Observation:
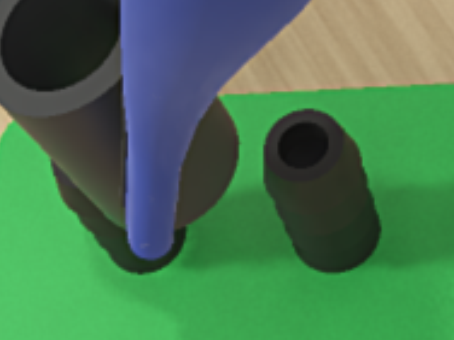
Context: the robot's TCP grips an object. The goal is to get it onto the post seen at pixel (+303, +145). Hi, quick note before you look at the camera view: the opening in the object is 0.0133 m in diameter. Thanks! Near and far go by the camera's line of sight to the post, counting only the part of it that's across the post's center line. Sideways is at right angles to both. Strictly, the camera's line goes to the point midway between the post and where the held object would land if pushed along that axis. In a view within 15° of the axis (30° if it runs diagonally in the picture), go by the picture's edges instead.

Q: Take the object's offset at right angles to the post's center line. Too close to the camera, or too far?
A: Too close.
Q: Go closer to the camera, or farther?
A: Farther.
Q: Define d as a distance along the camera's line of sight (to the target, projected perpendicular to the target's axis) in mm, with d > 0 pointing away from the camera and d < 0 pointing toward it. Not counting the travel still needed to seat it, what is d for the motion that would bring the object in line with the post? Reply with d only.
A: 0.6
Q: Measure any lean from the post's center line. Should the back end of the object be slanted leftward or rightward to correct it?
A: It should be slanted rightward.
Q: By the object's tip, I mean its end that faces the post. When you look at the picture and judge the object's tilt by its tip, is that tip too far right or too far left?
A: The tip is too far right.
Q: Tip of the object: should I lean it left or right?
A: Left.
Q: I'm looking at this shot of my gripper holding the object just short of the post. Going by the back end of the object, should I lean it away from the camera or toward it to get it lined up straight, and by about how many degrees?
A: Toward the camera, 3°
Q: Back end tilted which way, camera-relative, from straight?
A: Away from the camera.
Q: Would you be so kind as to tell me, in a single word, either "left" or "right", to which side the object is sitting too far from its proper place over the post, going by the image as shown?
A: left
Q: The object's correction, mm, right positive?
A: 15.6 mm
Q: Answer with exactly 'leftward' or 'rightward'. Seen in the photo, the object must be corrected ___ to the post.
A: rightward
